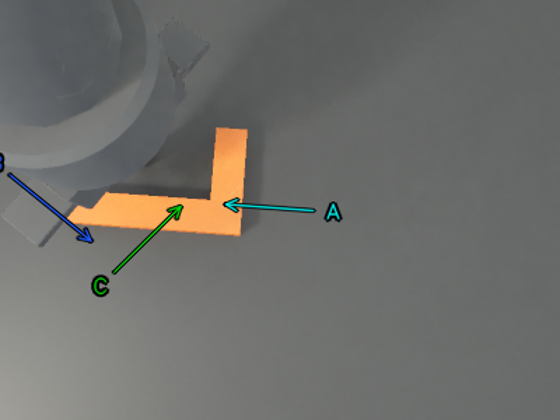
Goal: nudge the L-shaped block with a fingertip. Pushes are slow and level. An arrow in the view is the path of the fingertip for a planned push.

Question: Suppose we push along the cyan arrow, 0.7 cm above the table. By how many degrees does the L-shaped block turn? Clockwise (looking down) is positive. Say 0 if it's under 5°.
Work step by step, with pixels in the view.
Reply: The push goes from [313, 210] to [226, 204].
In the view, it goes mostly left.
The center of mass is at [176, 199].
The push's line passes through the center of mass.
Pushing left, through the center of mass, slides it with almost no turn.
Answer: 0
